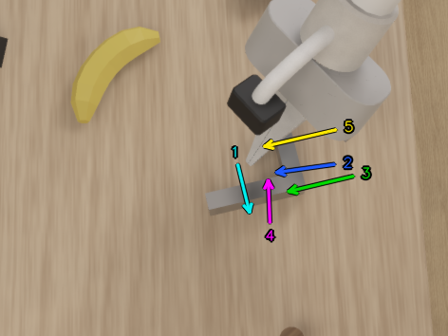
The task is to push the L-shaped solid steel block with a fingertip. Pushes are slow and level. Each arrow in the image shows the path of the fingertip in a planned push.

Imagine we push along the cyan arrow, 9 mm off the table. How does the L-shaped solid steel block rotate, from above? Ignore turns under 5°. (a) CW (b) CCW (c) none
b
